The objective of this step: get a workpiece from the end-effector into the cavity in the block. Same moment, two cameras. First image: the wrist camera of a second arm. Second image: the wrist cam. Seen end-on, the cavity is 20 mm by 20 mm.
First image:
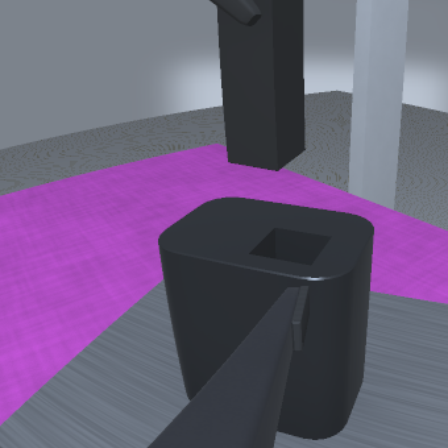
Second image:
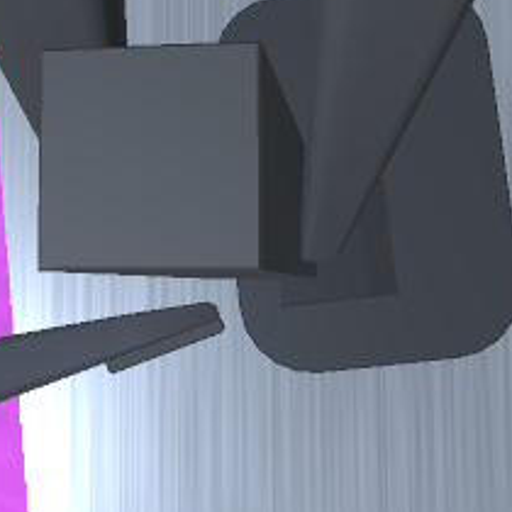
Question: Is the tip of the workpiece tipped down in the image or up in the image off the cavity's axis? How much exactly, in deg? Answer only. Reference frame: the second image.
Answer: 1° up

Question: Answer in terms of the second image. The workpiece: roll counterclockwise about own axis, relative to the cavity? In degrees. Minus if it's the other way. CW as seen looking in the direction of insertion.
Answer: -6

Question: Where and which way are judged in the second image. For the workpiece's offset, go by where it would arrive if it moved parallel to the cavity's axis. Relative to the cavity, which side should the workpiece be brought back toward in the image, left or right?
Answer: Right

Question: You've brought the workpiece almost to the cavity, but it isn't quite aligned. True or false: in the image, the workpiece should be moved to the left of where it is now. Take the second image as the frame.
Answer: False

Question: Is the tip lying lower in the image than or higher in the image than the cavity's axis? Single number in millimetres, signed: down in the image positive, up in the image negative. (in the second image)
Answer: -1

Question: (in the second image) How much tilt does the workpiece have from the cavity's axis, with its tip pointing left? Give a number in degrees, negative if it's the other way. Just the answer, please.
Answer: -6

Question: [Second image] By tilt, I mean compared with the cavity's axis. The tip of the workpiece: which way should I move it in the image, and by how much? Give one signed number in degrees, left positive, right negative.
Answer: 6°
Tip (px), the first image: (267, 156)
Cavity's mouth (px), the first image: (291, 245)
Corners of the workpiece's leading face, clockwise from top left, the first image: (228, 162), (258, 143), (305, 150), (278, 171)
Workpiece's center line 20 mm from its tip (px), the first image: (263, 83)
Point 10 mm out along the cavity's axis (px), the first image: (291, 215)
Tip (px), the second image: (262, 225)
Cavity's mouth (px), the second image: (333, 242)
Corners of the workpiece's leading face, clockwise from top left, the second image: (210, 173), (315, 171), (317, 278), (210, 279)
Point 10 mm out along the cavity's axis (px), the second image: (337, 239)
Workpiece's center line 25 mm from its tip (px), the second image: (240, 211)
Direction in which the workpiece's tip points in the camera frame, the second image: [0.15, 0.09, 0.98]
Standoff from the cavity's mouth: 32 mm
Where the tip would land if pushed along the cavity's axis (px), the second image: (261, 239)
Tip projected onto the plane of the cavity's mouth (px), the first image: (270, 261)

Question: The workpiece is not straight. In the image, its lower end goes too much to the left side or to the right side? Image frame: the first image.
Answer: right

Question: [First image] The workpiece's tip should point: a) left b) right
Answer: a

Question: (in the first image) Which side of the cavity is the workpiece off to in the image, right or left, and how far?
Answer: Left, 7 mm

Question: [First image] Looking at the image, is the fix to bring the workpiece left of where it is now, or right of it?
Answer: The fix is to bring it right.
